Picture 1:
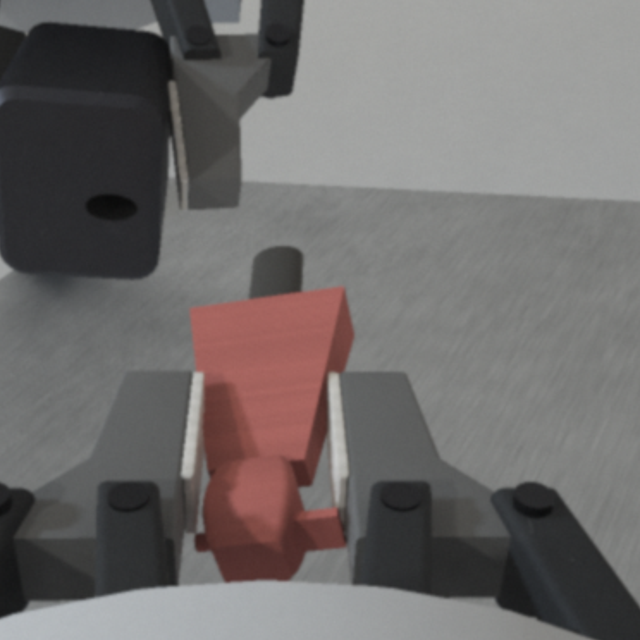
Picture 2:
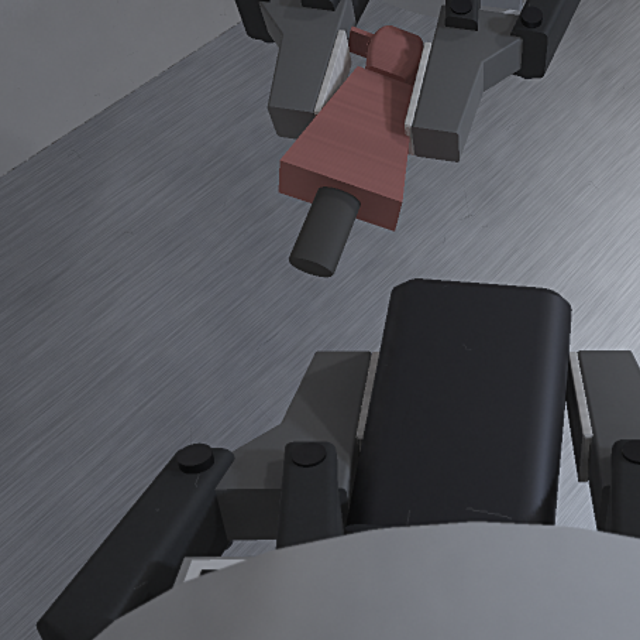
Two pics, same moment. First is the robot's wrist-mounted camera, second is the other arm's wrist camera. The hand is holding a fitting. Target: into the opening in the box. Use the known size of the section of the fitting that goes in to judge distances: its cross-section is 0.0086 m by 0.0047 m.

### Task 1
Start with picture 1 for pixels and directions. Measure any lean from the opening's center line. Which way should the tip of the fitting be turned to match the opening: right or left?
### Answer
Left
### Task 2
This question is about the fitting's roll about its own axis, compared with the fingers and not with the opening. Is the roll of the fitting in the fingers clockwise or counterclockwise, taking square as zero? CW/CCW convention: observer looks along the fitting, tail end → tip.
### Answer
counterclockwise
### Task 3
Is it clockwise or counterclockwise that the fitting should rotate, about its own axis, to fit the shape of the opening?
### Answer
clockwise
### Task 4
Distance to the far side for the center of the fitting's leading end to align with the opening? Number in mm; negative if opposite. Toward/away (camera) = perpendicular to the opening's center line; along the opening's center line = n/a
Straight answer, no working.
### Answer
-1
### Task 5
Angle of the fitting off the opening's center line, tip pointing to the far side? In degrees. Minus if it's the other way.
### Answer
-7
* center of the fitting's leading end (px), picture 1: [278, 257]
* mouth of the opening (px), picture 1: [111, 207]
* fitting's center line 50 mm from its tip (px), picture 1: [259, 479]
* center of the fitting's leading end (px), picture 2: [310, 267]
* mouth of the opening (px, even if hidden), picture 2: [454, 332]
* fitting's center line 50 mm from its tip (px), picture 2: [385, 84]
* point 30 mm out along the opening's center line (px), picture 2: [476, 189]
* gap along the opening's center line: 11 mm
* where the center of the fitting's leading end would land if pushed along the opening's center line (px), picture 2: [297, 323]
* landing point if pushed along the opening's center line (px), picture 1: [275, 226]
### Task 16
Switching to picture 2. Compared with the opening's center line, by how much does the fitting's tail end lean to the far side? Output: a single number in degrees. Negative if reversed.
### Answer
+5
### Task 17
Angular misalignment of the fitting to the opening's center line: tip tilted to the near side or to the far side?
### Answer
near side
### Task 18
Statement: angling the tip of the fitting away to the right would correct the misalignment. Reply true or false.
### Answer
true
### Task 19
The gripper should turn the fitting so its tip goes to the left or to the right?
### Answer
So the tip goes to the right.
